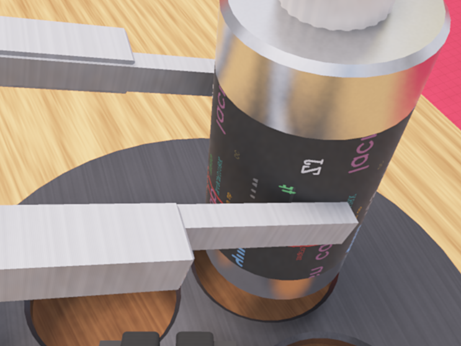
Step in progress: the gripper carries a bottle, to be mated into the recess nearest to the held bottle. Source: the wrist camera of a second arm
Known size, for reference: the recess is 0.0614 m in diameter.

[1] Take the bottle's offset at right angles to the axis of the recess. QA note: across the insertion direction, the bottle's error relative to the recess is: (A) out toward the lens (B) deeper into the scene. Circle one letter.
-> A
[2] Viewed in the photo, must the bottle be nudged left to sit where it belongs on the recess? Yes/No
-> Yes
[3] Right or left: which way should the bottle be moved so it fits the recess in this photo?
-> left
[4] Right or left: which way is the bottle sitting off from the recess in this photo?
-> right
